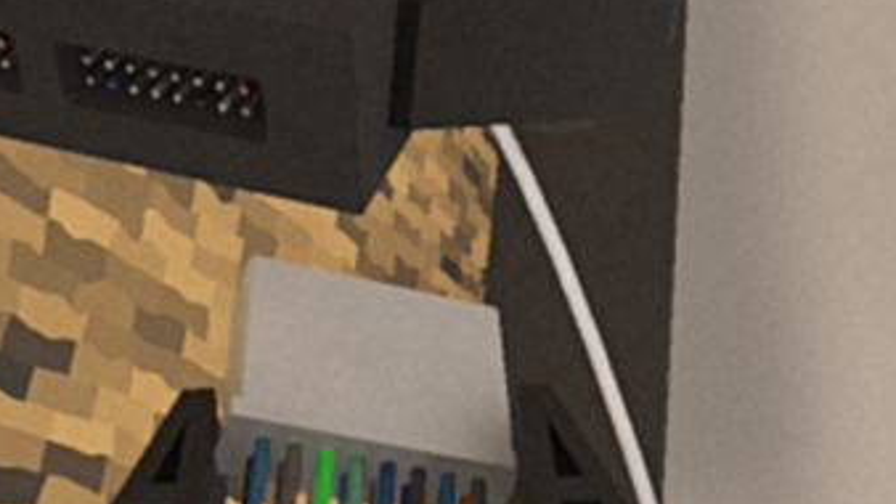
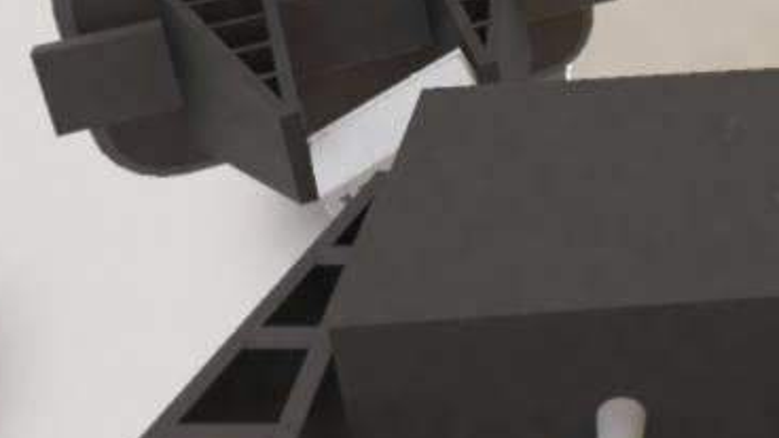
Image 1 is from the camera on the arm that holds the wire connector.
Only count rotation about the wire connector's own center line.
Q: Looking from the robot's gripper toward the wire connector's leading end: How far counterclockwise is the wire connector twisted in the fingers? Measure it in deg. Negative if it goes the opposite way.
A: -19

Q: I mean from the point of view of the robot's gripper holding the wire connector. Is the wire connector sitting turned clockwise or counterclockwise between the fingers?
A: Clockwise
